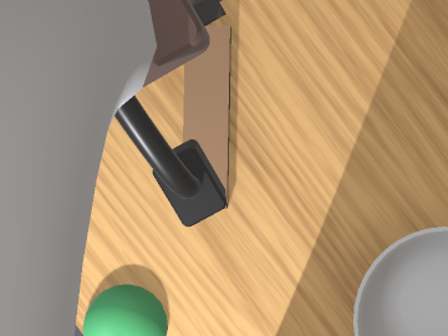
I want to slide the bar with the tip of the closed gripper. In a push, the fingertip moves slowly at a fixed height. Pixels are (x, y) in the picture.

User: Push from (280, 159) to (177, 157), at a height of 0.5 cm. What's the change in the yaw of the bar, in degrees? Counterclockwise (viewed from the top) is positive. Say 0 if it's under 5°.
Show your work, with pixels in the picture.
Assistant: In the picture, it goes mostly left.
The center of mass is at (206, 116).
The push's line passes below the center of mass.
Pushing left, below the center of mass, turns it clockwise.
Answer: -33
